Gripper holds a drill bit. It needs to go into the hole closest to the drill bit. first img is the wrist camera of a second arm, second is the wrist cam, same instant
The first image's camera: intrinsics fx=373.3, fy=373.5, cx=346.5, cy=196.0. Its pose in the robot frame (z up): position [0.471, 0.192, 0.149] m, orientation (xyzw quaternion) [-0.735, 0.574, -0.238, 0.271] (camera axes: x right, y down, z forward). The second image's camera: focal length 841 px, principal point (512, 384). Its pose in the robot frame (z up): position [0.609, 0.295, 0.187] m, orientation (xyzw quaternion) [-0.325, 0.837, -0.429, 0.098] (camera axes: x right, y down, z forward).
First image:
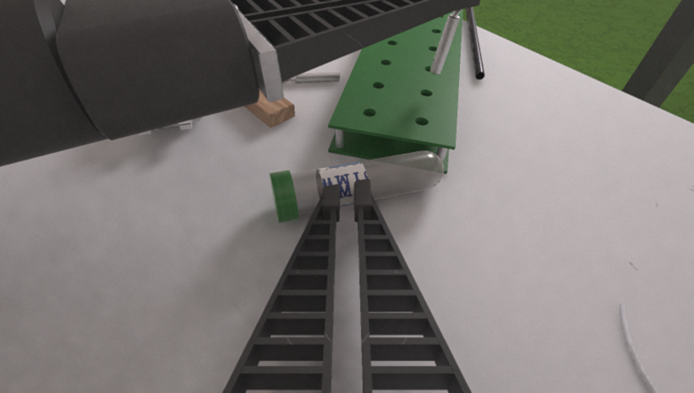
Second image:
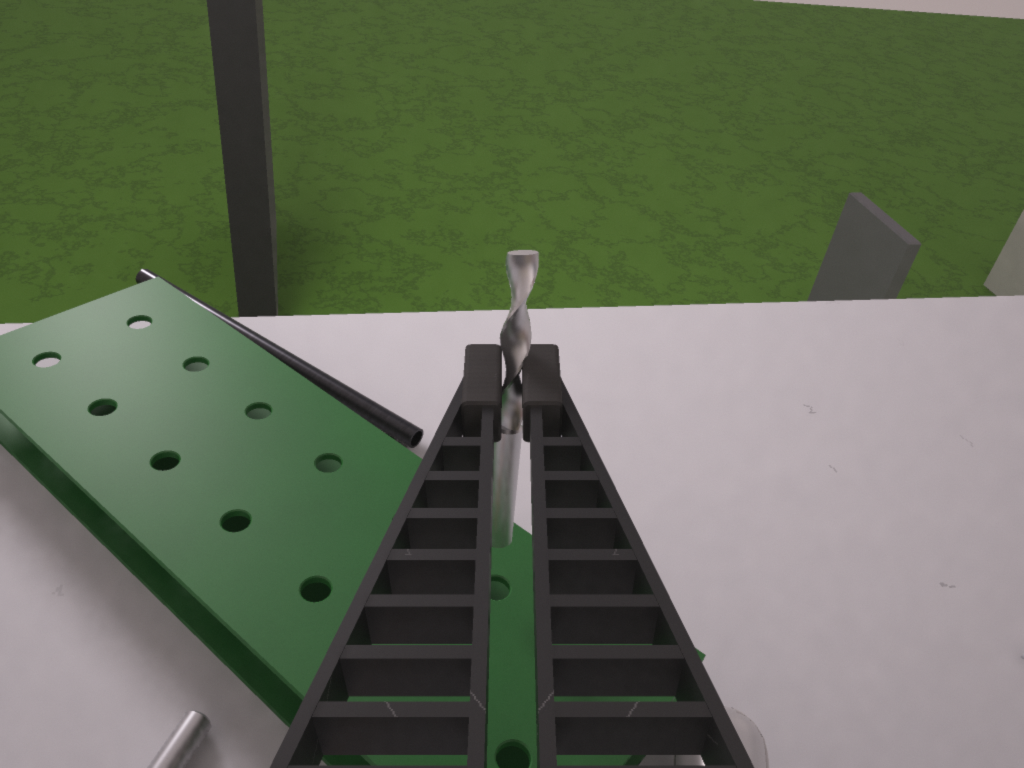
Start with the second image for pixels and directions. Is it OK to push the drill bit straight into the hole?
Not yet. Tilt the drill bit's top 3.2° right and 10.1° closer to the camera, pivoting on its bottom. Move the drill bit 1.2 mm right and 3.6 mm closer to the camera. Then guide it straight in.
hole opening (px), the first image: (426, 92)
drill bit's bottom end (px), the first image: (434, 72)
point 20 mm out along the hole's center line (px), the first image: (433, 62)
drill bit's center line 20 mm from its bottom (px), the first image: (446, 38)
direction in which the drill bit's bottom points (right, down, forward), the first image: [-0.18, 0.74, 0.65]
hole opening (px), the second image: (495, 587)
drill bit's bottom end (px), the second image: (497, 541)
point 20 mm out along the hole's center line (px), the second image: (504, 531)
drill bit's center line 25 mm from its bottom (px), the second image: (505, 451)
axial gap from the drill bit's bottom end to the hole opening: 12.3 mm
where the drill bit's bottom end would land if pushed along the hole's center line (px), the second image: (492, 574)
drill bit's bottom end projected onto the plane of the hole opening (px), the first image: (430, 90)
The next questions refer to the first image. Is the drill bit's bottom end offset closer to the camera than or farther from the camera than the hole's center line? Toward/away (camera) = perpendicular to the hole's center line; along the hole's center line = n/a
farther
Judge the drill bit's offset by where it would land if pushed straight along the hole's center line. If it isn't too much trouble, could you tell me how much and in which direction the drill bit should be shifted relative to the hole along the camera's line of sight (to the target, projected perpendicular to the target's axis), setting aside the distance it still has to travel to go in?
3.1 mm toward the camera
